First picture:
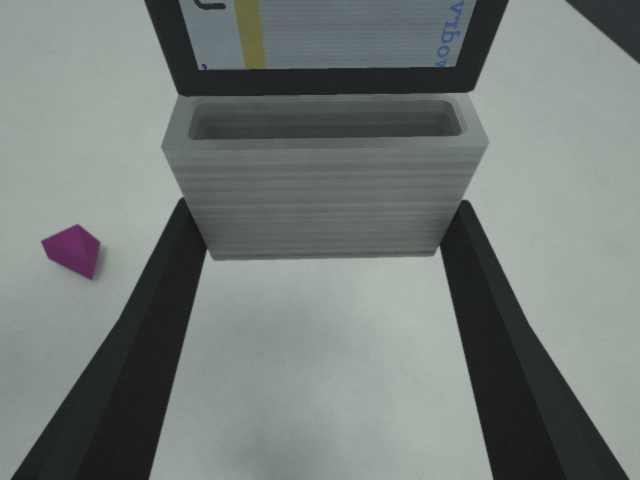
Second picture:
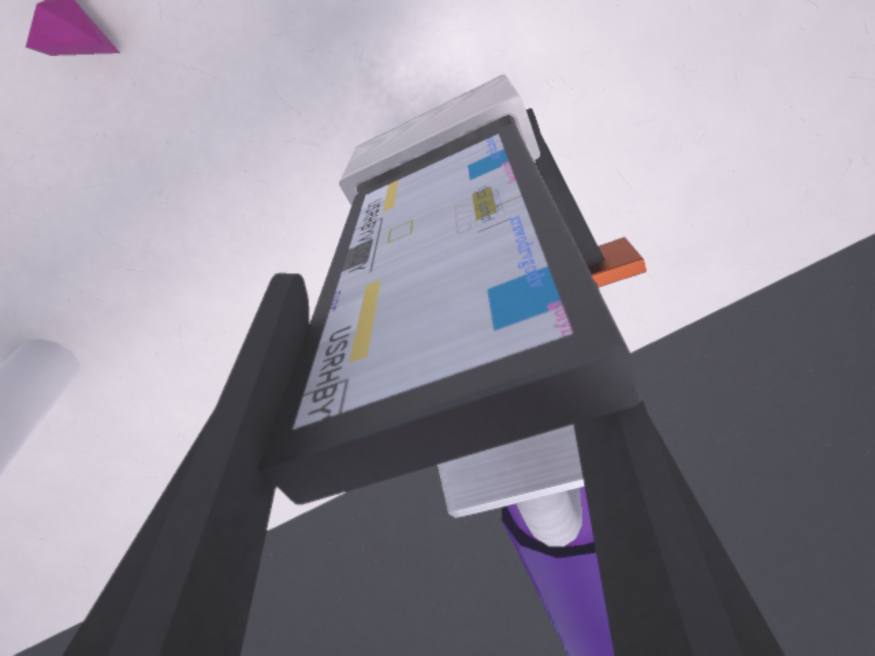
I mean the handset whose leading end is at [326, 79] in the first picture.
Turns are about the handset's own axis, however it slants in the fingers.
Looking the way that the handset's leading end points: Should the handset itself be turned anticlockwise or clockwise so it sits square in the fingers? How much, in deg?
Clockwise, 25.7°

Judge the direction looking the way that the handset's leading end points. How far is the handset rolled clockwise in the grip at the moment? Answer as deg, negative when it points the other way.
-25.7

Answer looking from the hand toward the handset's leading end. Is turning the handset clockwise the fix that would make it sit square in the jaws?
Yes

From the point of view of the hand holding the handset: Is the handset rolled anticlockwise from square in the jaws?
Yes

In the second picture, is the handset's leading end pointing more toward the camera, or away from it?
Away
